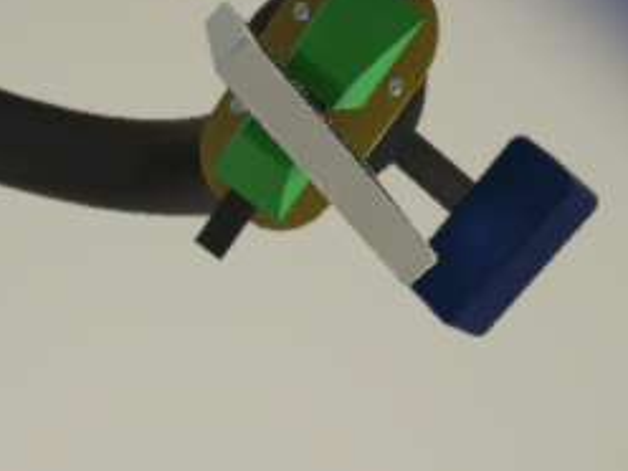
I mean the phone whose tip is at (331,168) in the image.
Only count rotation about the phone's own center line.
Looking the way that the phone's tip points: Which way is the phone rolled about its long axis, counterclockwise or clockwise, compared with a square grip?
counterclockwise
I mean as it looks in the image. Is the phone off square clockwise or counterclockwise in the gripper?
clockwise
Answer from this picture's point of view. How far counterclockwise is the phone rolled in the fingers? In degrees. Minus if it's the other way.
-11.6
